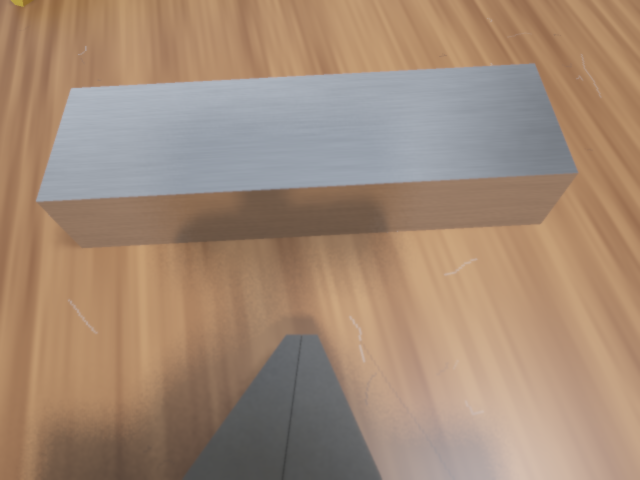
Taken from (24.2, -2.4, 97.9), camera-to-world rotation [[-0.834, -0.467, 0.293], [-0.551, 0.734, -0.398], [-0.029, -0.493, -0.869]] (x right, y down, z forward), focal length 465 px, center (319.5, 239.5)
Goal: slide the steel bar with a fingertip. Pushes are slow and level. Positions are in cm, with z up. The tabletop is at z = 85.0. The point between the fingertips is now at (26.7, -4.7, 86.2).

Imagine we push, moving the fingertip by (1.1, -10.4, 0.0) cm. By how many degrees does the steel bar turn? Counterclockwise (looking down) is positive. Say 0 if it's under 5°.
33
